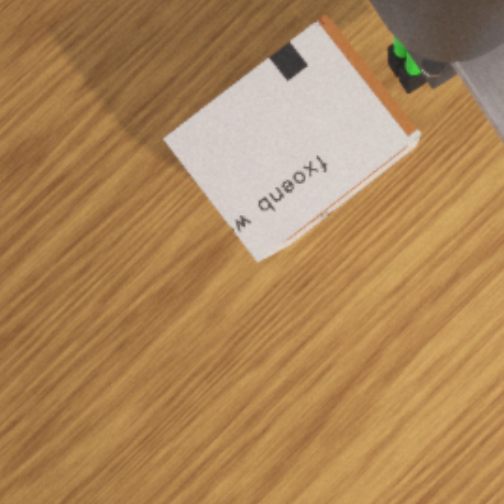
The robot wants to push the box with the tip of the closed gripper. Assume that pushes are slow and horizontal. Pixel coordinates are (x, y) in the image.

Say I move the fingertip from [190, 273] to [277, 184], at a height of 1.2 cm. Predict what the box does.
It slides along with almost no turn.
